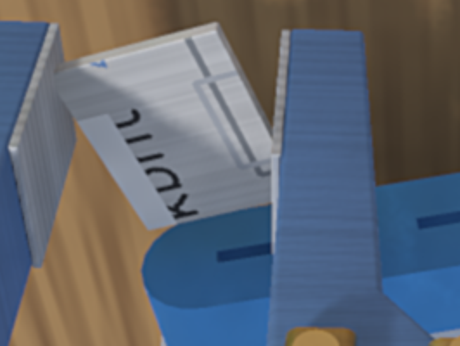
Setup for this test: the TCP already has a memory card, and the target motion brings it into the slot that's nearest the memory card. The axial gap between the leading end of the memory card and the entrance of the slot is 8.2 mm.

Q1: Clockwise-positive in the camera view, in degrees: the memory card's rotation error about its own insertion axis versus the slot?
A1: 6°
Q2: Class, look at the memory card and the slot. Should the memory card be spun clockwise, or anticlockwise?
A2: anticlockwise
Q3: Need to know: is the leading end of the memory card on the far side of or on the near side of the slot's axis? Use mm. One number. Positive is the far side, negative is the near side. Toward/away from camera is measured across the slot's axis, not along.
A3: +2.8
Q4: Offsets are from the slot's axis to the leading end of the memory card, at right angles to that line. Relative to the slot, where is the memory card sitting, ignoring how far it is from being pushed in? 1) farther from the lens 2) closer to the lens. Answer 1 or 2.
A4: 1
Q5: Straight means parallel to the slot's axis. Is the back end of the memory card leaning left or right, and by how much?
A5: Left, 11°
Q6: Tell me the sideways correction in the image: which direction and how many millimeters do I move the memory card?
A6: Right, 9.1 mm
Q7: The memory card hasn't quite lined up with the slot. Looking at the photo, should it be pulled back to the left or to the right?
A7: It should be pulled back to the right.
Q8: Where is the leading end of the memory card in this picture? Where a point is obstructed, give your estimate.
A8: [224, 208]
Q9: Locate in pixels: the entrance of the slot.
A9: [296, 243]
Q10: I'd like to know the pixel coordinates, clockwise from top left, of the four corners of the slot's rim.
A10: [217, 251], [375, 224], [377, 236], [217, 262]
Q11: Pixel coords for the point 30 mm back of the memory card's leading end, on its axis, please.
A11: [137, 59]
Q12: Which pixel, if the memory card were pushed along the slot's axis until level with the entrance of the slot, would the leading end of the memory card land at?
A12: [235, 246]
